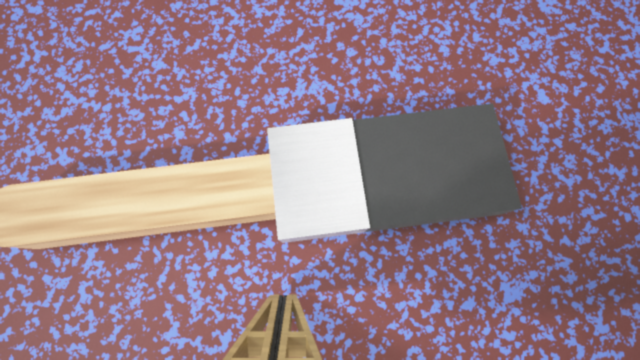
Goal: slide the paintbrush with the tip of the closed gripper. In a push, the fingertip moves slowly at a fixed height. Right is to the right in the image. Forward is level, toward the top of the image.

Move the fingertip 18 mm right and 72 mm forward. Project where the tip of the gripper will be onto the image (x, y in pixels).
(340, 79)

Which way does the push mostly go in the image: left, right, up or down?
up

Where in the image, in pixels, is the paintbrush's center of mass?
(285, 185)

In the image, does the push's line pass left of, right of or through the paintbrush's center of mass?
Right of it

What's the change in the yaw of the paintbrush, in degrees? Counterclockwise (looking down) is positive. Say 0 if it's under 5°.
28
